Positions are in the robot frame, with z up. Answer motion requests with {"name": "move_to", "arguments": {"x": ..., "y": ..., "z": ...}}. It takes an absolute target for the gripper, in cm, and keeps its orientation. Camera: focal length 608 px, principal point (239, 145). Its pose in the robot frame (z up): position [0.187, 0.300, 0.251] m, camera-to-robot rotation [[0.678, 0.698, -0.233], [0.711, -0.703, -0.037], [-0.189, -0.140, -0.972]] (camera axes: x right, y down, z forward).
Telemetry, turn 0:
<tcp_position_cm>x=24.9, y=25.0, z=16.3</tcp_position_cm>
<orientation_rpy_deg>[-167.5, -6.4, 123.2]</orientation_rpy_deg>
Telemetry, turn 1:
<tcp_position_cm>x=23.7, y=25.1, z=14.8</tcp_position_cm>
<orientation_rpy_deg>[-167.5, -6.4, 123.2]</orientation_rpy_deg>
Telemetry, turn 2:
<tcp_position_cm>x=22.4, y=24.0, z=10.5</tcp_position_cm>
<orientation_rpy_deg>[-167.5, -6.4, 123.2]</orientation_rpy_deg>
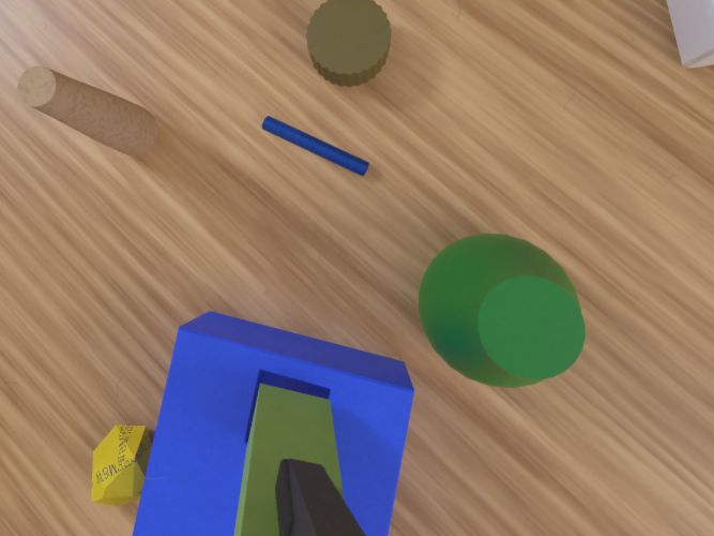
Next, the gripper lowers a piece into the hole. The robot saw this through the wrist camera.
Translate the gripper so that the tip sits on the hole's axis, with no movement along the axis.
{"name": "move_to", "arguments": {"x": 22.3, "y": 24.0, "z": 10.5}}

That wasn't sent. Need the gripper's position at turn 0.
x=24.9, y=25.0, z=16.3
